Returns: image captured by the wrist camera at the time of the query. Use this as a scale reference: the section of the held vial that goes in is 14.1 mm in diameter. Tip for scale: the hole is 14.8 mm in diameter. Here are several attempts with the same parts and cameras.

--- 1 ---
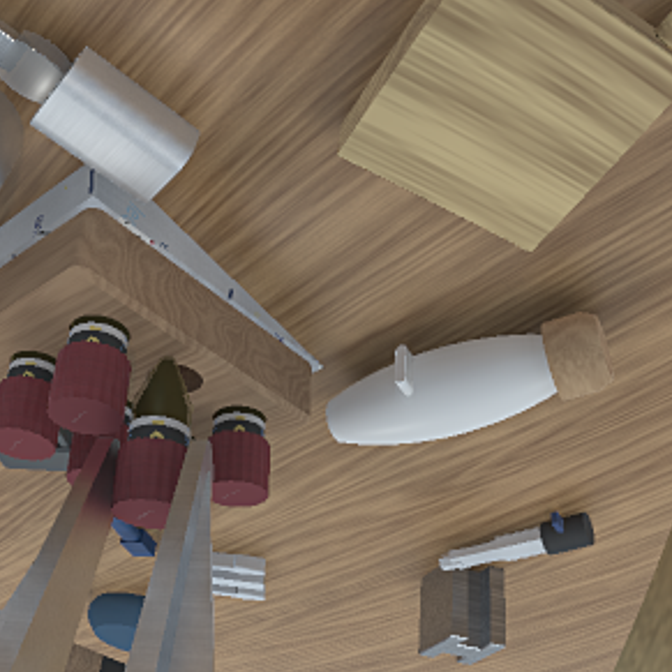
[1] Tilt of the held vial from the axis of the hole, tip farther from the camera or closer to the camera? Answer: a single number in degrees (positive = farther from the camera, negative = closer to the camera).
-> 0.0

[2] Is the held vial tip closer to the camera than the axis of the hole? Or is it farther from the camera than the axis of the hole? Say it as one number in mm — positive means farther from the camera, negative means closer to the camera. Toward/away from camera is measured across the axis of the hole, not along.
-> -12.1

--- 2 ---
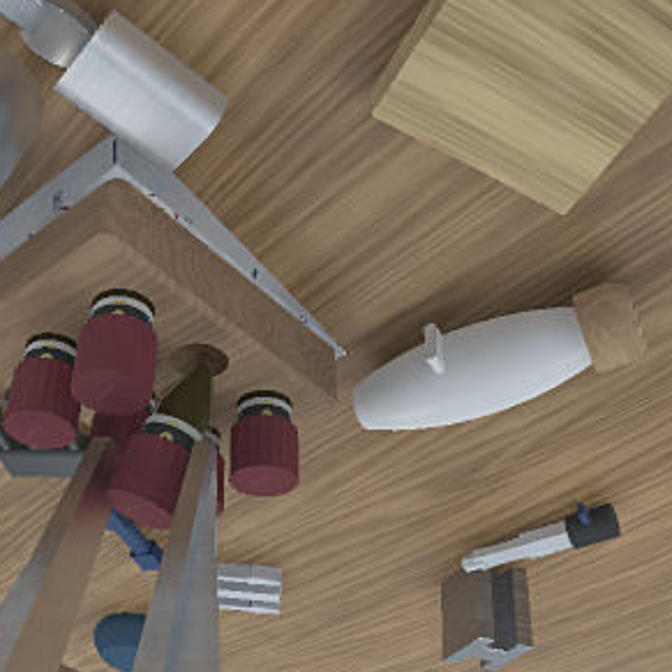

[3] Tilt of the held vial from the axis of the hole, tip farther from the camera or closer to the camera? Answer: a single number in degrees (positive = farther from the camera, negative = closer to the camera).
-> -4.0

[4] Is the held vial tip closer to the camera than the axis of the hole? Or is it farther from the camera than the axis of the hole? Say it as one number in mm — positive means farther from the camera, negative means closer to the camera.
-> -3.0

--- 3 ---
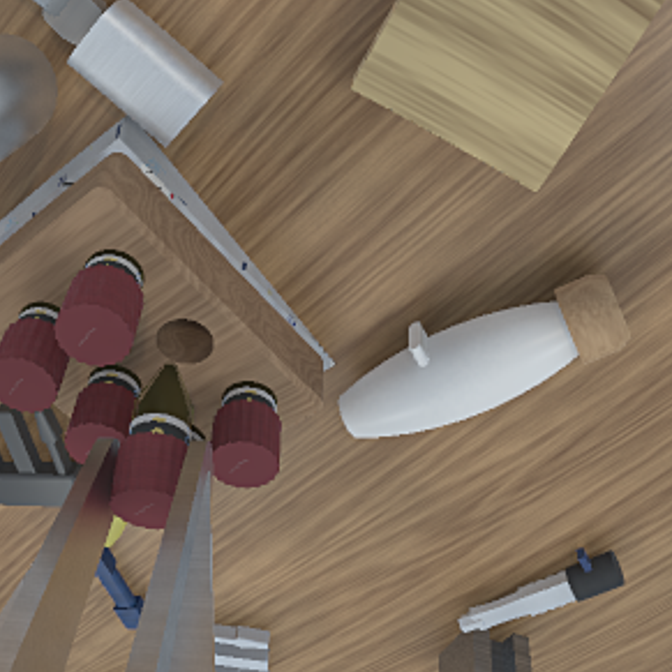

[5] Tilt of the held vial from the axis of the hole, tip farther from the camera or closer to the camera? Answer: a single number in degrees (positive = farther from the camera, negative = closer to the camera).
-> -8.5

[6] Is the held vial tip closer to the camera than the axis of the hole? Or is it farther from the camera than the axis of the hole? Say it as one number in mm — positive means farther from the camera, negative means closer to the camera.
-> 2.1

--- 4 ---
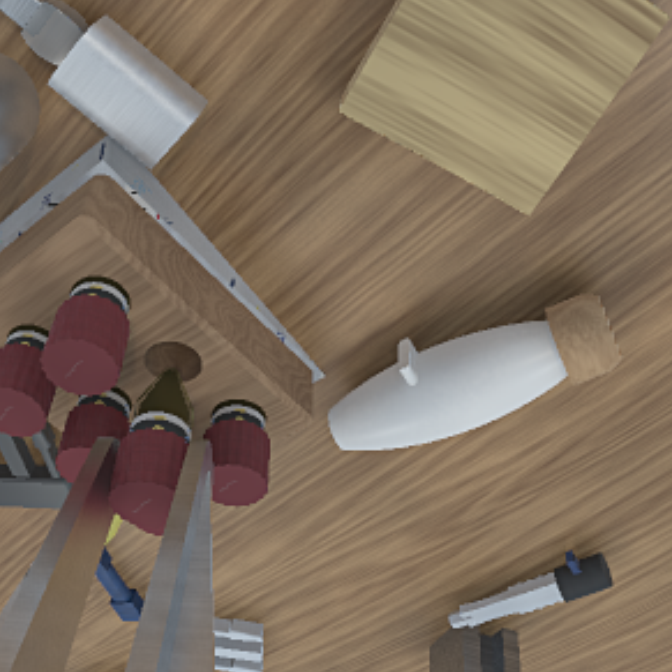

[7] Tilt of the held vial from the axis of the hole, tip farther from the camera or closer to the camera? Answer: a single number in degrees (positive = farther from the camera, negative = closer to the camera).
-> 0.0

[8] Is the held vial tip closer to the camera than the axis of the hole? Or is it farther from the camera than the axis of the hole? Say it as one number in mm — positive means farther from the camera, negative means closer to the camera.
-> 0.0

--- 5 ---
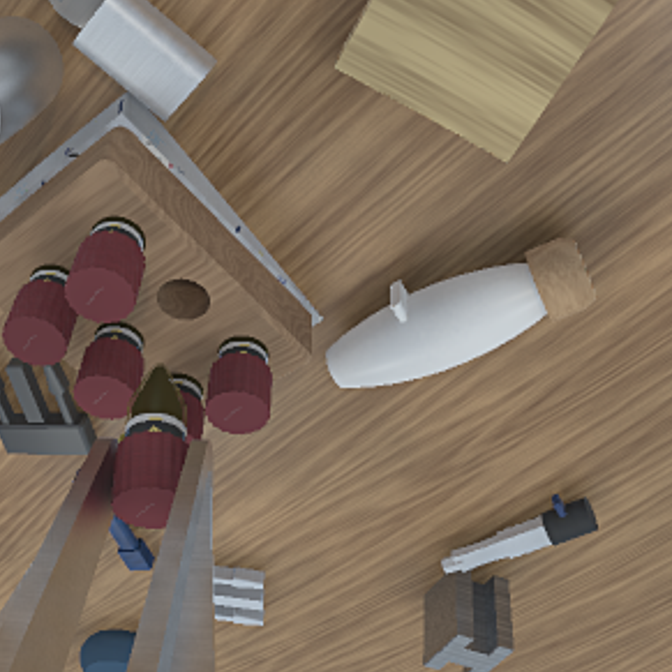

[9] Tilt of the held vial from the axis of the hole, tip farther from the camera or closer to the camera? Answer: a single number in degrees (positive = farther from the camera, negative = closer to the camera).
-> -2.7

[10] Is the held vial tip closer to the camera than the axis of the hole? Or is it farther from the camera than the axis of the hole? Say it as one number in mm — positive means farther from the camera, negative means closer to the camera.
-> -1.2

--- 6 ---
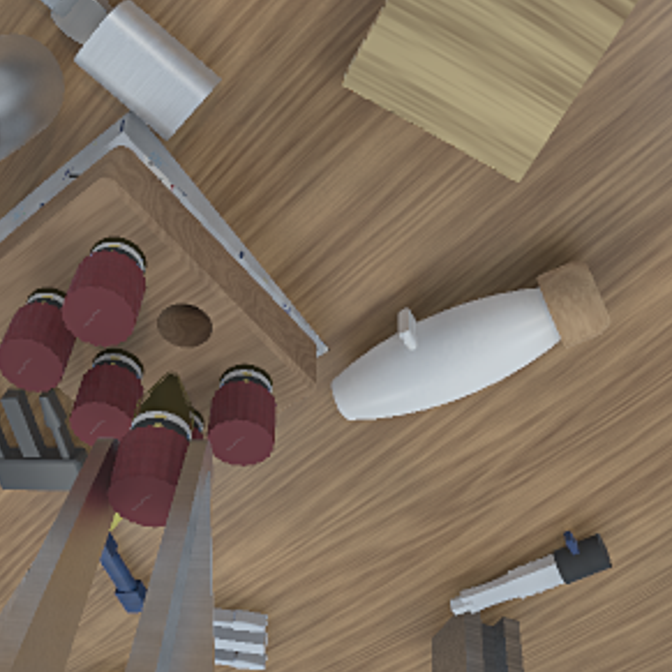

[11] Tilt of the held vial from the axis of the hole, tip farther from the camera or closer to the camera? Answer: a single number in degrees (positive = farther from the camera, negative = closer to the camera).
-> 0.0

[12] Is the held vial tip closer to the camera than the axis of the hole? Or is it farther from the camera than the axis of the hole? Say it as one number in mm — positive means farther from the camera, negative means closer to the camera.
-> 2.4

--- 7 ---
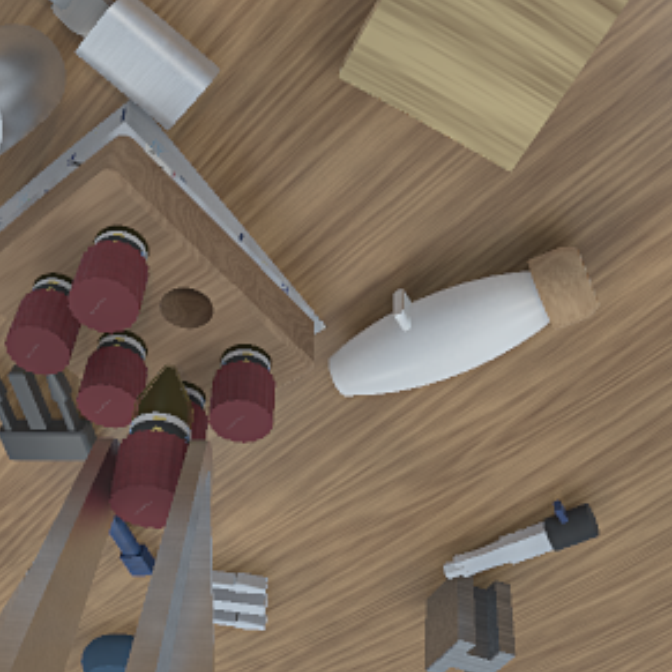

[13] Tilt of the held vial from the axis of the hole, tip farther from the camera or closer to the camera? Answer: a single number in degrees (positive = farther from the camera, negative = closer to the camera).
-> -2.4

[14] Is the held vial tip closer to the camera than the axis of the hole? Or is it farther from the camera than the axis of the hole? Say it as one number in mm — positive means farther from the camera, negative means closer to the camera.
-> -2.8

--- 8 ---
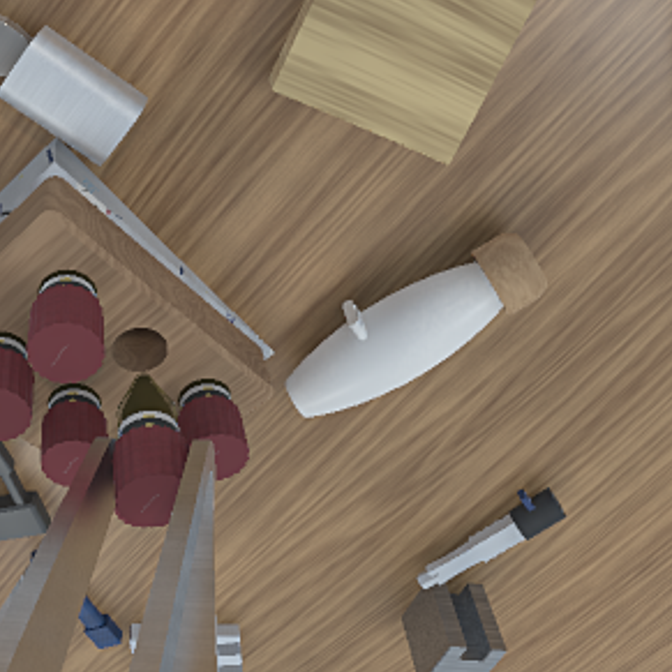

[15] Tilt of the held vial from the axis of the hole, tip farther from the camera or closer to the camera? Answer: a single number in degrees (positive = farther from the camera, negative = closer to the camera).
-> -0.2

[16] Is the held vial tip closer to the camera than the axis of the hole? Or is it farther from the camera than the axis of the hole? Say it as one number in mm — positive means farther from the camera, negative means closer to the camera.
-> 0.0
